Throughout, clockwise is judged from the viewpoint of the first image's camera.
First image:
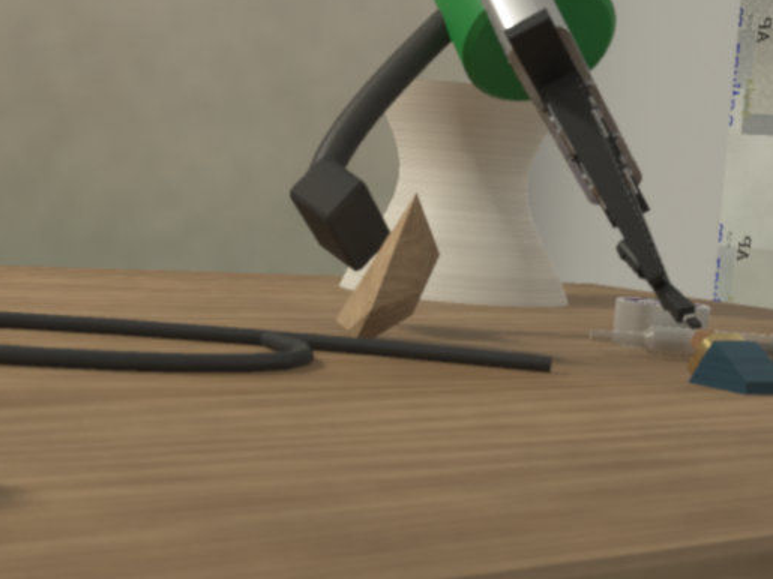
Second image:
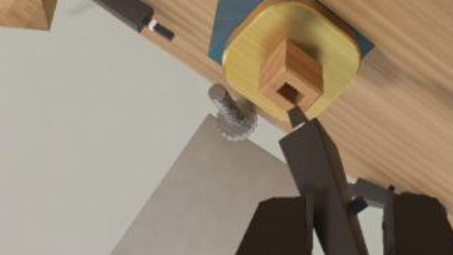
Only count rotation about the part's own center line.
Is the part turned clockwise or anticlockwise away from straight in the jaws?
clockwise
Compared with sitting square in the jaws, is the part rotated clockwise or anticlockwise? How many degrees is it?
clockwise, 32 deg
